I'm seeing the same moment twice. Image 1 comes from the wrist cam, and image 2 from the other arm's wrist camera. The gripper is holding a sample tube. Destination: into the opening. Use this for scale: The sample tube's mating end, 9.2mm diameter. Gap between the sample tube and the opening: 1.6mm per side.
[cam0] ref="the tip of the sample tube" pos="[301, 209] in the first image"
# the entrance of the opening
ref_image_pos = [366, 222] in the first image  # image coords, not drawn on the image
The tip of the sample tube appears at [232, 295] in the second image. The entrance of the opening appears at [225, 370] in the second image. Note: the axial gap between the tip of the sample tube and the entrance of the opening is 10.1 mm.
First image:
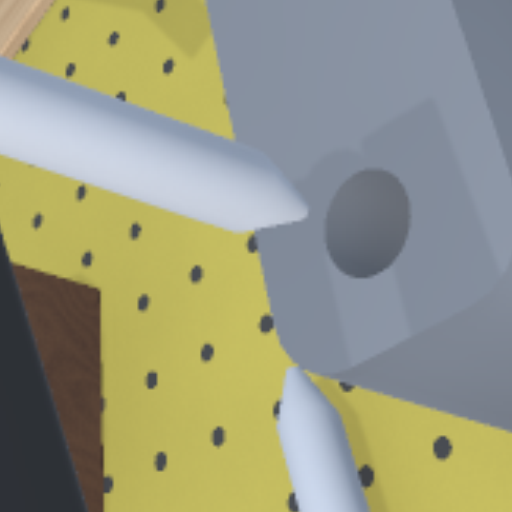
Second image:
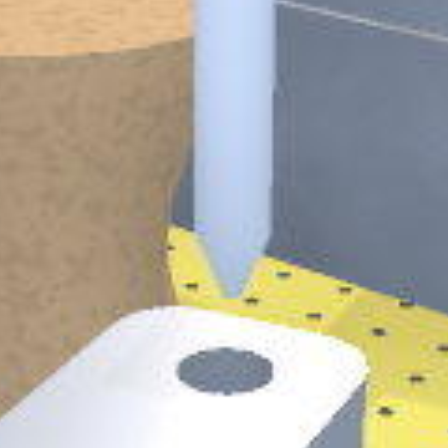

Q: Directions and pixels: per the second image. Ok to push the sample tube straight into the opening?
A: Yes. It's lined up and straight, so push it straight in.
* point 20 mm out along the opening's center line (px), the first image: [232, 175]
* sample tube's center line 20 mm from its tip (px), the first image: [160, 161]
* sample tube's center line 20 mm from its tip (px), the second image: [233, 142]
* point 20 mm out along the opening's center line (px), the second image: [226, 224]
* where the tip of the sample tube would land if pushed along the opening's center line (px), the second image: [231, 367]
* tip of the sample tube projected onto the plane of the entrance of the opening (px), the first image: [367, 233]
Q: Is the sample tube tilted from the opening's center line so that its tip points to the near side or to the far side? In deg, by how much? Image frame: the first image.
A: 0°
